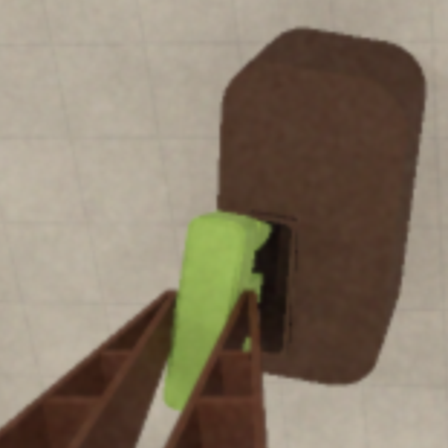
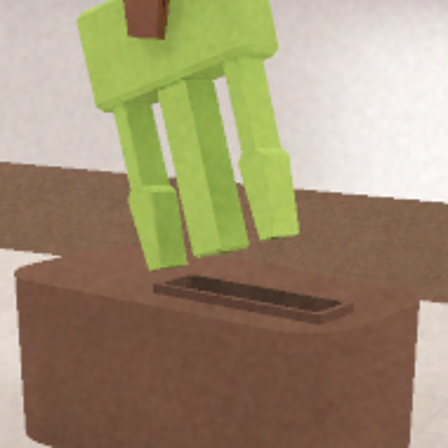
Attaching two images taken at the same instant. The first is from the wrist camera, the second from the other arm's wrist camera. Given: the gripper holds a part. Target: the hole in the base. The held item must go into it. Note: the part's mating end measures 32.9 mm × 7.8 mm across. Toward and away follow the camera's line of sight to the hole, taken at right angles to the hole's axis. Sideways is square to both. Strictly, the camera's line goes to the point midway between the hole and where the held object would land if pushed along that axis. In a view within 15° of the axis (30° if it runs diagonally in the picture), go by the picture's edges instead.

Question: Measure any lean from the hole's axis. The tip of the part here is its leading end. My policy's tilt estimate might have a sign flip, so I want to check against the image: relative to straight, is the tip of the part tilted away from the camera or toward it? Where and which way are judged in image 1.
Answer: The tip is tilted away from the camera.
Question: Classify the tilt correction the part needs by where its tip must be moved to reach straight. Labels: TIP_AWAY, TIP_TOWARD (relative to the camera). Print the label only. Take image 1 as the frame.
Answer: TIP_TOWARD
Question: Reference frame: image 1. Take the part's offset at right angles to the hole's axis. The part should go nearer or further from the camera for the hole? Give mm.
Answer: Further, 2 mm.
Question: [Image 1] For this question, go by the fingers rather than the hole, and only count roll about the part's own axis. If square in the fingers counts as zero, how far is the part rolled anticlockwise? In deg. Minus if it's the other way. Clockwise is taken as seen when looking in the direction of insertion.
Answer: -10.5
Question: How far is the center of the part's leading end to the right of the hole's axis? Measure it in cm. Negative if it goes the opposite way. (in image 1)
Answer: -0.5
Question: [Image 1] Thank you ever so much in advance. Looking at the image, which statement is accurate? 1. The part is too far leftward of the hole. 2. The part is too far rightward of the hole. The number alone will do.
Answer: 1
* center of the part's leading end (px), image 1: (243, 285)
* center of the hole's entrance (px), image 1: (267, 288)
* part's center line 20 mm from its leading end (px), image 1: (228, 297)
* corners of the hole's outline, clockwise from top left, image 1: (252, 218), (292, 225), (282, 355), (244, 348)
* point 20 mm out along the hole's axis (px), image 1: (244, 328)
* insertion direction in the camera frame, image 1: [0.11, -0.45, 0.88]
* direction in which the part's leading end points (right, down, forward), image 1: [-0.03, -0.15, 0.99]
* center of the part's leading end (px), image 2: (222, 253)
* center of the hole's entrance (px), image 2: (251, 292)
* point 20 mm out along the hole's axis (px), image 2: (252, 179)
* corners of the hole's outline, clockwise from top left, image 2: (160, 283), (191, 274), (346, 302), (317, 312)
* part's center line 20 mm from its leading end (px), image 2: (197, 139)
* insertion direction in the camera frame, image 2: [-0.02, 0.92, 0.40]
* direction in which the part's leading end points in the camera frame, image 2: [0.21, 0.97, 0.14]
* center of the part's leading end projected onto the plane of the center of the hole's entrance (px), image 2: (221, 293)
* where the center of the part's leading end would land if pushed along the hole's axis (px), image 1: (252, 272)
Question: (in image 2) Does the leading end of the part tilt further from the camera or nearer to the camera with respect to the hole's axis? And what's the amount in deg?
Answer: nearer, 15.6°
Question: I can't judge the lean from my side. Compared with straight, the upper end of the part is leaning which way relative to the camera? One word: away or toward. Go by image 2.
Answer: away
